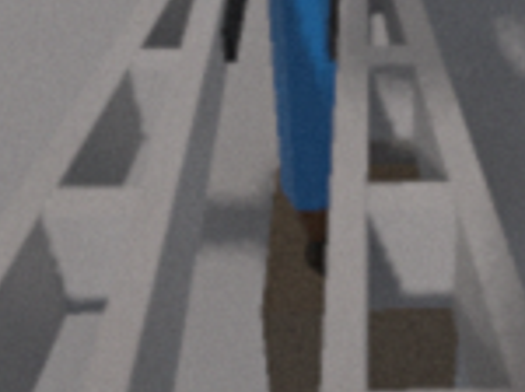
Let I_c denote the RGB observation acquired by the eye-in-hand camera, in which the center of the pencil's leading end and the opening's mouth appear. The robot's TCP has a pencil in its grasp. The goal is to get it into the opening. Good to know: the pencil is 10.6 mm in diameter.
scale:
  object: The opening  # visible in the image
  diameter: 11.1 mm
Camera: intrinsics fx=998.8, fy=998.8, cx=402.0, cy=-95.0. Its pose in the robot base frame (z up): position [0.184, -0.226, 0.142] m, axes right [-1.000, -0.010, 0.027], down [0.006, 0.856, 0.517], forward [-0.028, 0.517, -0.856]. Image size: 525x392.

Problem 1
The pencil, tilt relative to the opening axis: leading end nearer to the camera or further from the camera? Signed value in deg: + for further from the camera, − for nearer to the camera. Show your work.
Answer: Leading end at (316, 248)
50 mm back along its center line: (304, 16)
If it were straight, that would be at (304, 16)
The difference has a component of 0.0 px further from the camera
At about 4.17 px/mm, that's 0.0 / 4.17 = 0.0 mm
Its back end leans asin(0.0 / 50) = 0° that way
Answer: 0
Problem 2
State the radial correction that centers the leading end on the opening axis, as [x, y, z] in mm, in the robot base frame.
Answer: [-3.3, 0.0, -0.4]
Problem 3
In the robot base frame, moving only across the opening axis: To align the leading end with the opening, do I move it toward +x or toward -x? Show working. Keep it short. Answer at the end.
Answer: Move to the right ≈ 3.3 mm, along [-1.00, 0.00, -0.07]
Move further from the camera ≈ 0.1 mm, along [0.07, 0.00, -1.00]
x: 3.3 × -1.0 + 0.1 × 0.07 = -3.3 mm
Answer: -x
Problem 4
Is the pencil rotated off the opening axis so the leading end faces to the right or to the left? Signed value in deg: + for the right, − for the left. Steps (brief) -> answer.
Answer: Leading end at (316, 248)
50 mm back along its center line: (304, 16)
If it were straight, that would be at (304, 16)
The difference has a component of 0.0 px to the left
At about 6.88 px/mm, that's 0.0 / 6.88 = 0.0 mm
Its back end leans asin(0.0 / 50) = 0° that way
Answer: 0
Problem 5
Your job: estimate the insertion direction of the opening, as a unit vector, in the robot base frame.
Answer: [0.00, 1.00, 0.00]
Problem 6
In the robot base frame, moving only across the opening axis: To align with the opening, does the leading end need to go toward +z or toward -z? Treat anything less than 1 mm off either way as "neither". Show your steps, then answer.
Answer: Move to the right ≈ 3.3 mm, along [-1.00, 0.00, -0.07]
Move further from the camera ≈ 0.1 mm, along [0.07, 0.00, -1.00]
z: 3.3 × -0.07 + 0.1 × -1.0 = -0.3 mm
Answer: neither
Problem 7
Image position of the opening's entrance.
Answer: (336, 251)
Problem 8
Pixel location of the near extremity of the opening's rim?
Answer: (337, 277)
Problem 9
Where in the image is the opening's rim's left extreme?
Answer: (304, 253)
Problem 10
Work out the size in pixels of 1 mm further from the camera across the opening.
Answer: 4.7
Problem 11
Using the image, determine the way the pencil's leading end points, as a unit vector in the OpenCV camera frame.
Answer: [-0.01, 0.86, 0.52]
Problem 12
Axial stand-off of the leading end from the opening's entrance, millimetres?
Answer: 1.2 mm
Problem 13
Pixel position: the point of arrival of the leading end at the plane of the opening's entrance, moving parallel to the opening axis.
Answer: (317, 253)
